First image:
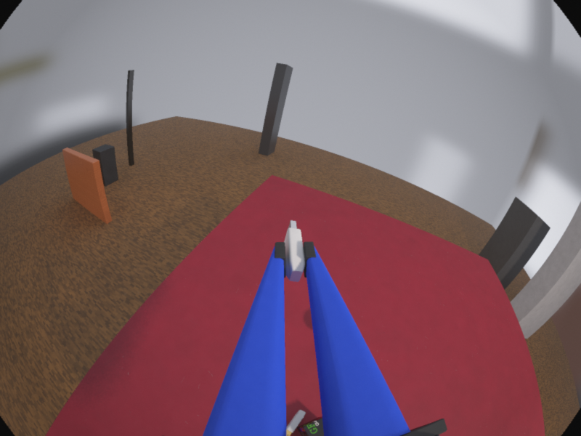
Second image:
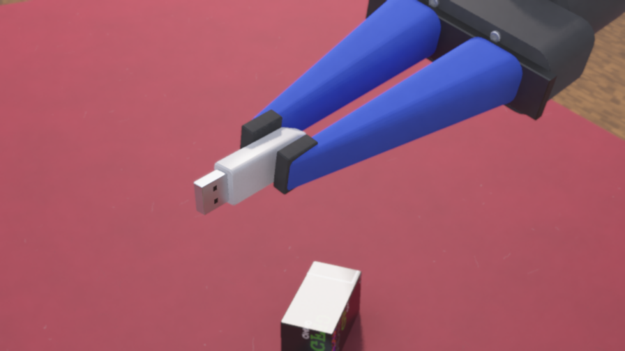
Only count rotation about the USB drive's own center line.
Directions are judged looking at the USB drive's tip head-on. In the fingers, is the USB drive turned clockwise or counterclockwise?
counterclockwise

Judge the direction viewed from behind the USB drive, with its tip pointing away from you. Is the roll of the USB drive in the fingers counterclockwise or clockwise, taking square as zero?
clockwise
